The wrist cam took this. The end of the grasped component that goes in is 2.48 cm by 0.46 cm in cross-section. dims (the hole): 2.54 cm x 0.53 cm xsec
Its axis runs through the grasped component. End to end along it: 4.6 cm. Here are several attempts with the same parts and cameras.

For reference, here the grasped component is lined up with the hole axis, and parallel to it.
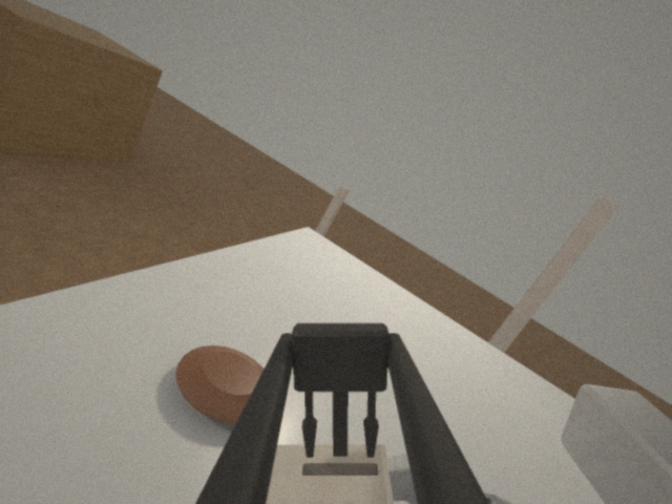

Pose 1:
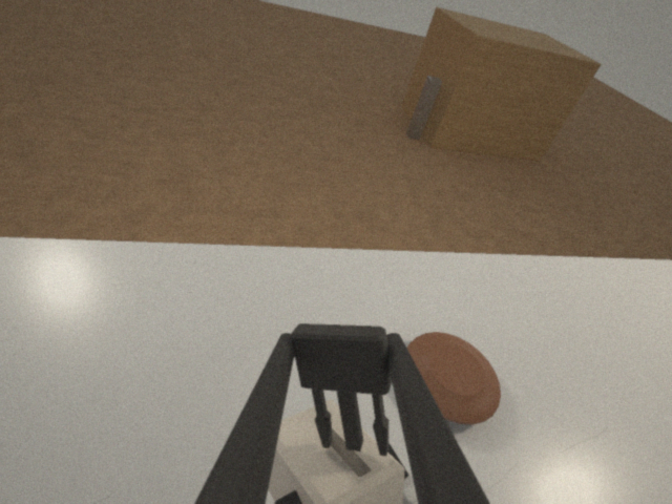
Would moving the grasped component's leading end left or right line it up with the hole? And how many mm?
Left, 4.2 mm

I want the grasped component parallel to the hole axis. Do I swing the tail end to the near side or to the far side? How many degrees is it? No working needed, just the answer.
Far side, 4°

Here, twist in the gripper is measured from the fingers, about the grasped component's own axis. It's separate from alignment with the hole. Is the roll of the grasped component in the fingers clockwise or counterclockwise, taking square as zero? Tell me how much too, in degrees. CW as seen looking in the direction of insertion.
Clockwise, 16°

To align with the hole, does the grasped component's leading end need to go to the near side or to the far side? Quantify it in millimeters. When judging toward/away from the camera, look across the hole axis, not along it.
Far side, 1.9 mm
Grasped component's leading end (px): (355, 446)
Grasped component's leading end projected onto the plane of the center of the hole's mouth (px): (355, 453)
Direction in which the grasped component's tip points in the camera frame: [0.14, 0.93, 0.34]

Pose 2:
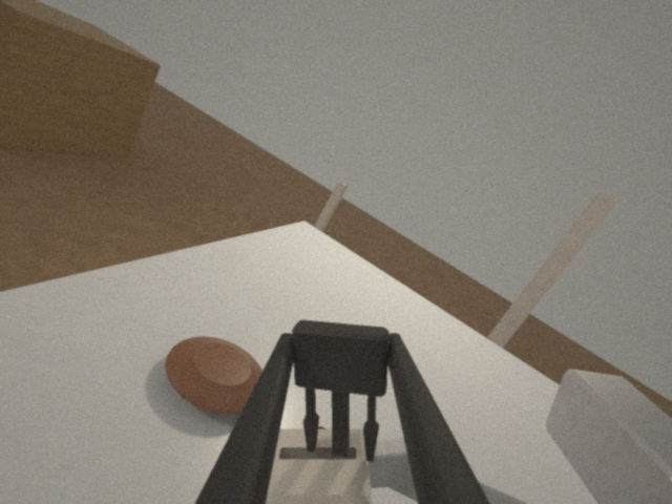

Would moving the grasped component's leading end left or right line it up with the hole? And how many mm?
Left, 7.6 mm

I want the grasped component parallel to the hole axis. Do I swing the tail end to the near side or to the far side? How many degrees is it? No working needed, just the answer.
0°

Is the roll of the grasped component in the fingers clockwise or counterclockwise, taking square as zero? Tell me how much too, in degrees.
Clockwise, 12°

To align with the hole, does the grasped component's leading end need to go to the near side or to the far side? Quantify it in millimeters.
Near side, 0.3 mm
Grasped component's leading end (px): (340, 451)
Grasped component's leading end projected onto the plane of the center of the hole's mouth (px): (340, 452)
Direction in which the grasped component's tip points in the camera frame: [0.01, 0.96, 0.29]

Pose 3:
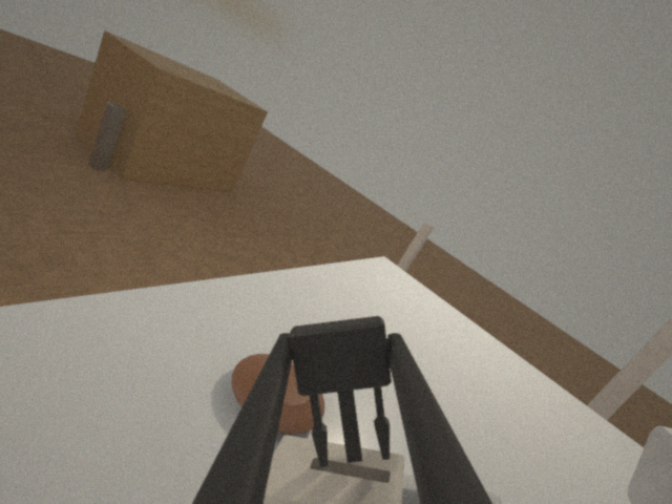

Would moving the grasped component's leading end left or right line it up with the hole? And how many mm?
Left, 1.5 mm

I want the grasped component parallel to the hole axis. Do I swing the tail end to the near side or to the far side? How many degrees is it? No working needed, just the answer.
Near side, 1°

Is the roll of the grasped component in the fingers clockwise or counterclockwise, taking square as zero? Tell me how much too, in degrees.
0°

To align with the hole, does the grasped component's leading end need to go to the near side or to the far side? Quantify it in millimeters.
Near side, 2.2 mm
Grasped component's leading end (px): (354, 458)
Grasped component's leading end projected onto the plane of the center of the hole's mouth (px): (354, 465)
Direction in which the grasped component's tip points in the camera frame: [0.13, 0.98, 0.17]

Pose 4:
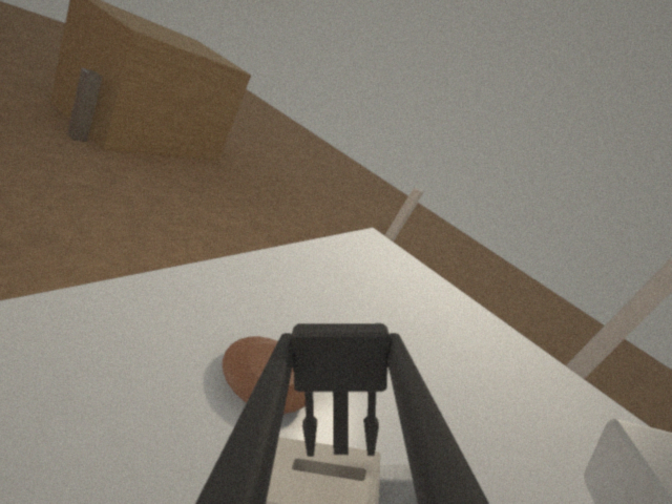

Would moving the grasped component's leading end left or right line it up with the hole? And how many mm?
Left, 4.1 mm

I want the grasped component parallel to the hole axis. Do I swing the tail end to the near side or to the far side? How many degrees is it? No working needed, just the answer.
Far side, 1°

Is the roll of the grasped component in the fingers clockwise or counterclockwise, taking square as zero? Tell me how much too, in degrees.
0°

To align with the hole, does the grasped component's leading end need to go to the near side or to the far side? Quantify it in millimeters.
Far side, 1.3 mm
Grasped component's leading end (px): (340, 451)
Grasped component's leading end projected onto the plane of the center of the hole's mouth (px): (340, 472)
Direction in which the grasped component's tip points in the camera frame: [0.00, 0.96, 0.30]

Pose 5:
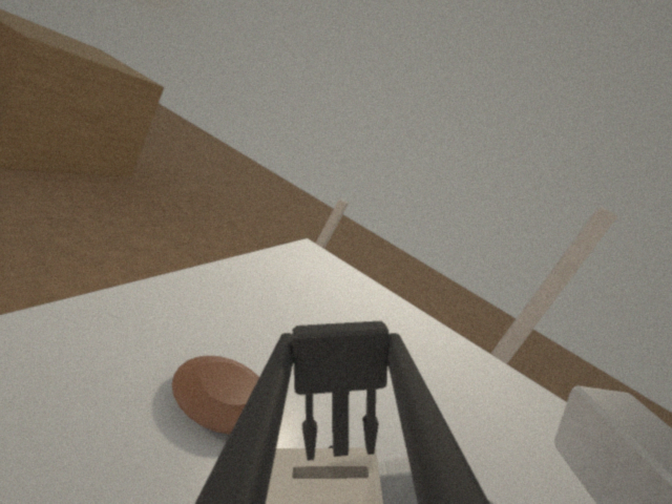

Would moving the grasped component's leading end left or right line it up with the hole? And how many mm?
Left, 3.4 mm

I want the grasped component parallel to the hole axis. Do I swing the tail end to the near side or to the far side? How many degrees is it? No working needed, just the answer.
Far side, 2°

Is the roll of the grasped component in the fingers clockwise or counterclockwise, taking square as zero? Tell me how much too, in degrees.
Counterclockwise, 7°

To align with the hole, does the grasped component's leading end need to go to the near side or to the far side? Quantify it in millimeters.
Near side, 0.3 mm
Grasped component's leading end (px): (340, 452)
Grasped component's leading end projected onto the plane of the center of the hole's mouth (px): (340, 471)
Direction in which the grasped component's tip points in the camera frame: [0.00, 0.96, 0.28]
